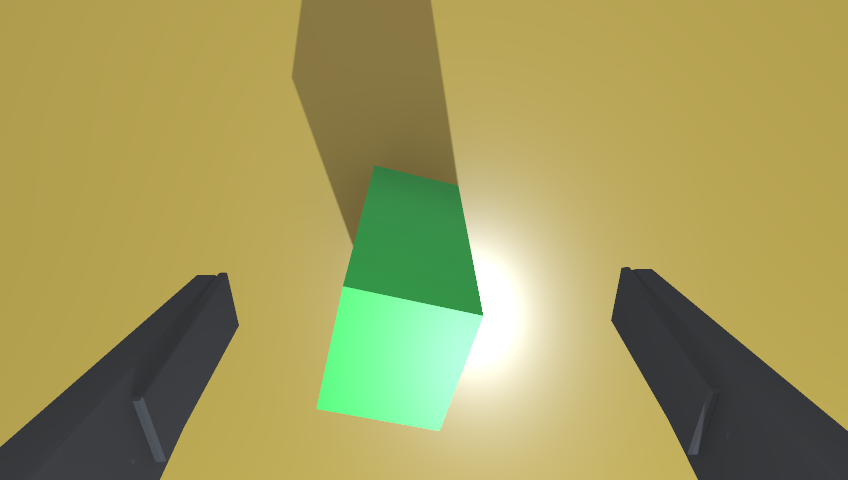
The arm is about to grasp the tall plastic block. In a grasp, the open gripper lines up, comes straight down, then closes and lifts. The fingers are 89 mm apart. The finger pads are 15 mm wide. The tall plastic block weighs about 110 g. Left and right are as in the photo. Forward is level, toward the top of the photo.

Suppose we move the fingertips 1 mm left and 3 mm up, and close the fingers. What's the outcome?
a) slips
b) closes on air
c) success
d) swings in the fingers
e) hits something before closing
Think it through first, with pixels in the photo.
Open fingertips: [225, 307] and [614, 301]
Their height above the table: 93 mm
Way in: clear.
Between the pads: nothing. They close 4 mm short of it.
Answer: b
